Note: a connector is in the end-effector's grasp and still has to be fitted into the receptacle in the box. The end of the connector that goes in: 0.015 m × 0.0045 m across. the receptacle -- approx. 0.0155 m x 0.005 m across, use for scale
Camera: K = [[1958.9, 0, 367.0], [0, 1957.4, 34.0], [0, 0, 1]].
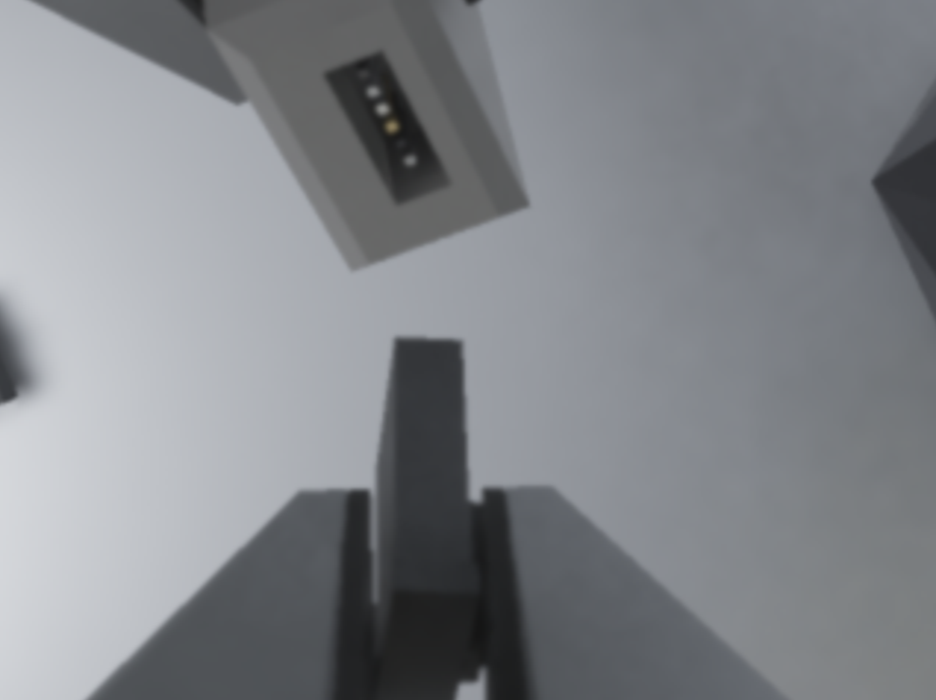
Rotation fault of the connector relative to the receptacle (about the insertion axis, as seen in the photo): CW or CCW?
CW
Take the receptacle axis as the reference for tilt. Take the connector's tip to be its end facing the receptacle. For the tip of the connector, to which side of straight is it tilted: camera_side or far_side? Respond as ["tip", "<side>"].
["tip", "camera_side"]
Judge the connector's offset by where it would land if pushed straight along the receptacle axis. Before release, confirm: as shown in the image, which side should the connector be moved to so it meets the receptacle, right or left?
Right
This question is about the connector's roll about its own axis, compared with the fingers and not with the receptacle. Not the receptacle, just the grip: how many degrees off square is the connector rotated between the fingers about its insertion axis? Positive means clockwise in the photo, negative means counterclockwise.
6°
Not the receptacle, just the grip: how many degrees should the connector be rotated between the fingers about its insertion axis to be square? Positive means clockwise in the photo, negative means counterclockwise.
-6°
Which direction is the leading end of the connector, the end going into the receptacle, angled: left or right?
right
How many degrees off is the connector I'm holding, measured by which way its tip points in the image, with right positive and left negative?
7°
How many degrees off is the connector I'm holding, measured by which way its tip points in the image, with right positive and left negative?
7°
